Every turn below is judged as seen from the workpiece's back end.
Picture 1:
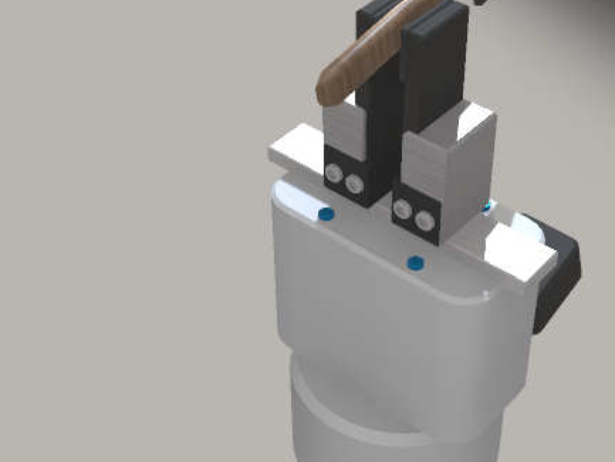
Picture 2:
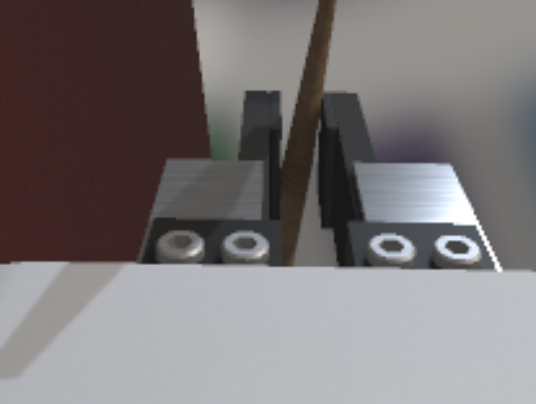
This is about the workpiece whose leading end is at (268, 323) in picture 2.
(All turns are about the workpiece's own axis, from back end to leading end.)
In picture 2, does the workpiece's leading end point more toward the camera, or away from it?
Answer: Away

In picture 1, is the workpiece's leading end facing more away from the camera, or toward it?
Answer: Toward

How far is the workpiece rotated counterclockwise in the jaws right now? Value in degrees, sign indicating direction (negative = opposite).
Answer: -10
